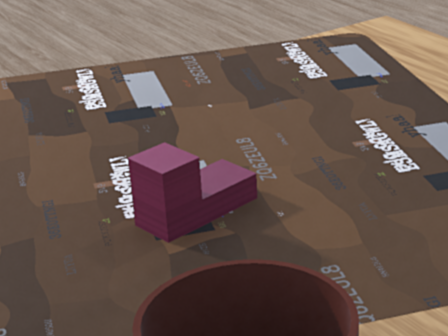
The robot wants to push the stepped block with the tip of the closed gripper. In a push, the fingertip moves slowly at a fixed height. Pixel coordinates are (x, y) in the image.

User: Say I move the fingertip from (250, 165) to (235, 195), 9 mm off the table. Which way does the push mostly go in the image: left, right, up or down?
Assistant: down

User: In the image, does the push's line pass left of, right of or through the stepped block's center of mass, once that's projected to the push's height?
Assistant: Right of it

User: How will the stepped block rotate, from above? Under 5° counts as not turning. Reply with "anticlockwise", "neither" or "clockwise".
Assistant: clockwise
